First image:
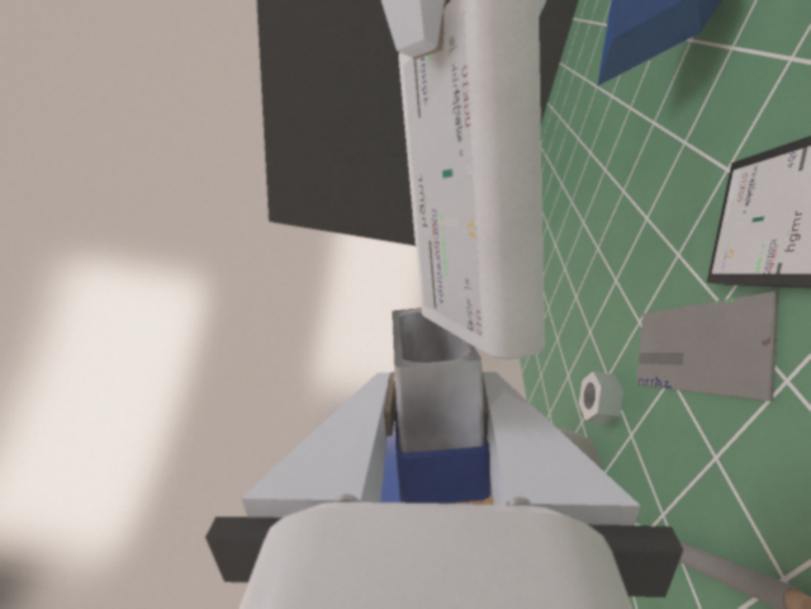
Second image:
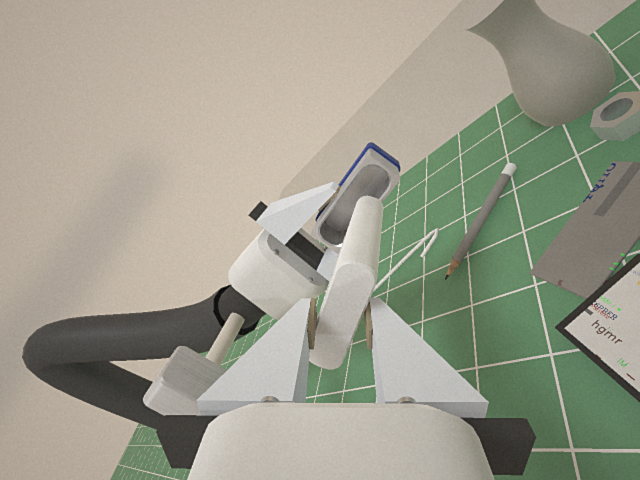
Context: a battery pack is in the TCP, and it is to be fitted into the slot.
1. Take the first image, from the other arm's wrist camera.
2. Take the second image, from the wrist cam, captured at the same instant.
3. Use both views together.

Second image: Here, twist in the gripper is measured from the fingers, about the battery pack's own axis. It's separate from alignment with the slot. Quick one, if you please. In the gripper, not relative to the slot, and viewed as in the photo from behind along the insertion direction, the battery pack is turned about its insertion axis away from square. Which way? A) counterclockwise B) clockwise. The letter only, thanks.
B
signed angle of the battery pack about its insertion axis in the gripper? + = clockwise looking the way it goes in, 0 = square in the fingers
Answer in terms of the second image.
+19°
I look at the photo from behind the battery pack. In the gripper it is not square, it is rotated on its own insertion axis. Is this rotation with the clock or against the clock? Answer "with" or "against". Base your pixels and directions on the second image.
with
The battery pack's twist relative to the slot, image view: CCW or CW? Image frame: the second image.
CCW
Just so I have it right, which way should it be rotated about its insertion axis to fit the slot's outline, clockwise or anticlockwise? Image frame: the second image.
Clockwise
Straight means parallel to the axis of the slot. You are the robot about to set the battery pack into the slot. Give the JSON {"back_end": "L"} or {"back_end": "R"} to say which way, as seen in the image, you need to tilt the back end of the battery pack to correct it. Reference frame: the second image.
{"back_end": "R"}
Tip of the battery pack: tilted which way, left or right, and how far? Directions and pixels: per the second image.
2° to the right
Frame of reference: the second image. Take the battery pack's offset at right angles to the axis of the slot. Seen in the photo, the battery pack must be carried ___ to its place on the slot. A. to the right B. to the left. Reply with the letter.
B
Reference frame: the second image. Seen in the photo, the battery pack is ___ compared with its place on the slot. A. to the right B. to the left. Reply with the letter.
A
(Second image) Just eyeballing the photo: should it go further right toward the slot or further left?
It should go further left.
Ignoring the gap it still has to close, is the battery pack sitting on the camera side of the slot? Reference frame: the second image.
No
